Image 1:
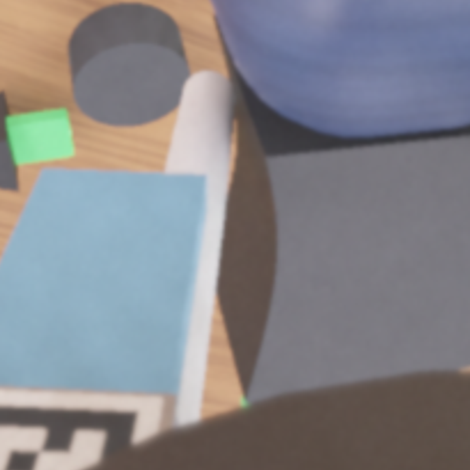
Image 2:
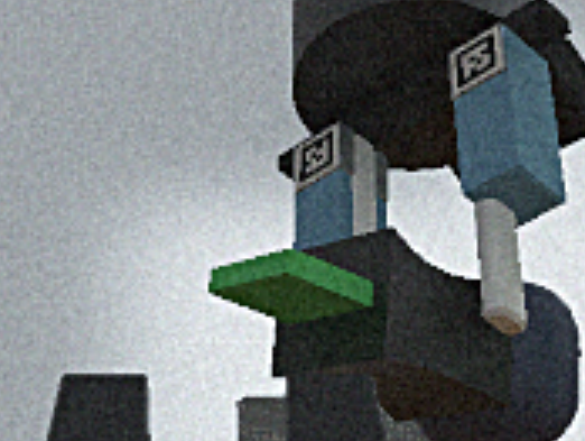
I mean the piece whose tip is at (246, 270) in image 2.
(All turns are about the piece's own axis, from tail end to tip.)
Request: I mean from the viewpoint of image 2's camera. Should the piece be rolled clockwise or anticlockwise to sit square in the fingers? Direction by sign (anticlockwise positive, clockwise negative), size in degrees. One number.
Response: +16
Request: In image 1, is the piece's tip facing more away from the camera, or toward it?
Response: Away
